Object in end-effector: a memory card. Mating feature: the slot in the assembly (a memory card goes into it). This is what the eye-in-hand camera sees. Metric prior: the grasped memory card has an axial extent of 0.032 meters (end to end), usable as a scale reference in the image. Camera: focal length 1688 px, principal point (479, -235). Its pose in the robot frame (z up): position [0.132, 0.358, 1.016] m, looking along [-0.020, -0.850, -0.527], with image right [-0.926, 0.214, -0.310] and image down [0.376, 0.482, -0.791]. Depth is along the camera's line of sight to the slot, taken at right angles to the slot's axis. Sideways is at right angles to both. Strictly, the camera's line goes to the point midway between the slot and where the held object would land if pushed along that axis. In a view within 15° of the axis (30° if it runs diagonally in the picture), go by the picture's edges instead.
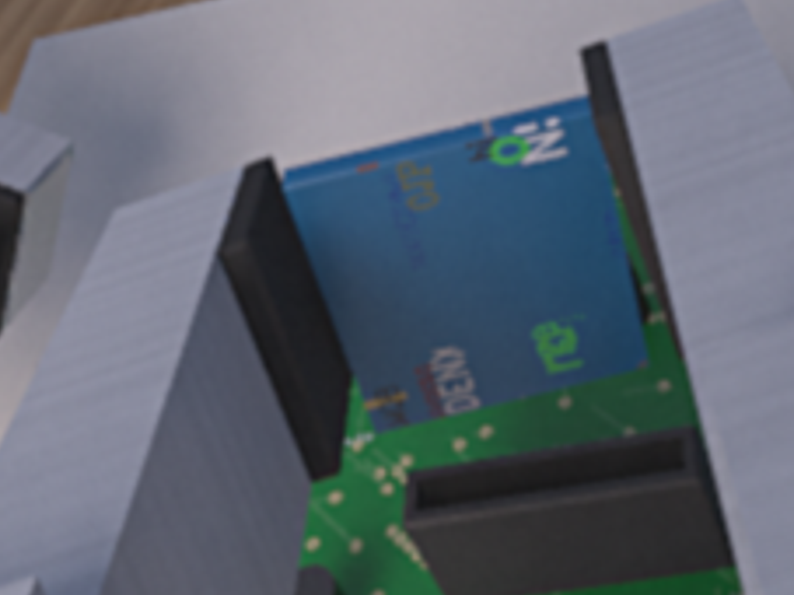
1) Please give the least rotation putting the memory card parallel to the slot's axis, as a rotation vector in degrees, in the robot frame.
[3, 7, 0]

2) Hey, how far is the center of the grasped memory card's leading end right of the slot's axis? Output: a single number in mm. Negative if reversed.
0

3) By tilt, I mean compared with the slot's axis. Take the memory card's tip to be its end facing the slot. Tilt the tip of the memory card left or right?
Right

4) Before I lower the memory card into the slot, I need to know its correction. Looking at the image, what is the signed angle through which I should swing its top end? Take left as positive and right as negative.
6°

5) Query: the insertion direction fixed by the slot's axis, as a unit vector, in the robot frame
[0.00, 0.00, -1.00]

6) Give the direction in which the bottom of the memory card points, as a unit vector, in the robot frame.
[0.12, -0.06, -0.99]

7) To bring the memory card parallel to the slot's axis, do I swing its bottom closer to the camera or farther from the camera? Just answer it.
Closer

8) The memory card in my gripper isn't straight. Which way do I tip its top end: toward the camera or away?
Away from the camera.

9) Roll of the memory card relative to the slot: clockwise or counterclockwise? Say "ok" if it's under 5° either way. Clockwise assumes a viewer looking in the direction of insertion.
Counterclockwise

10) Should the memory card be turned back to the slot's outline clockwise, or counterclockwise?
clockwise

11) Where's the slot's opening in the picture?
(547, 474)

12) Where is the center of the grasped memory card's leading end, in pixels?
(511, 390)

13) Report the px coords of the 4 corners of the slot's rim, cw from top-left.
(416, 479), (682, 436), (685, 469), (414, 511)

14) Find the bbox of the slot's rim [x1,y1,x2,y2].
[414, 436, 685, 511]

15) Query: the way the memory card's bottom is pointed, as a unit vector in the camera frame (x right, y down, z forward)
[0.18, 0.80, 0.57]

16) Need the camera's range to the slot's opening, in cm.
16.4 cm

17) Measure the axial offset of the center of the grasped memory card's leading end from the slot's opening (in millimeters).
12

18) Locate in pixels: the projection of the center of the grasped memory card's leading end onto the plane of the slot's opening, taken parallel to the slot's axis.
(552, 472)

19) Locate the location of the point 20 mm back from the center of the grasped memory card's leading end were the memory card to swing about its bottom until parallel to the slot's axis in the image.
(435, 241)

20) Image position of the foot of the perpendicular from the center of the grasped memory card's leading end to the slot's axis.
(506, 393)
